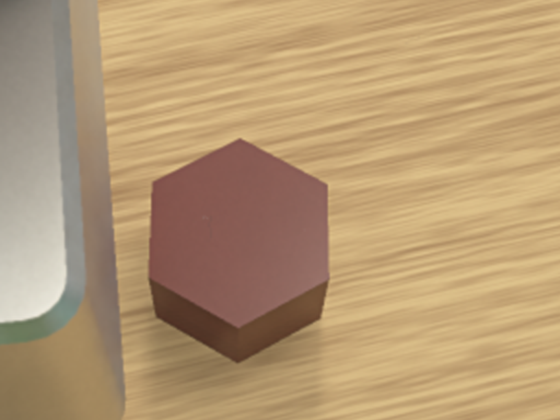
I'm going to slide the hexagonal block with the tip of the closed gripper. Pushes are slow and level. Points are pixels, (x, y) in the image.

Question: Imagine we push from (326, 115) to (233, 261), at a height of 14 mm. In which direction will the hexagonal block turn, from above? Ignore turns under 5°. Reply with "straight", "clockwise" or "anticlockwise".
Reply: straight
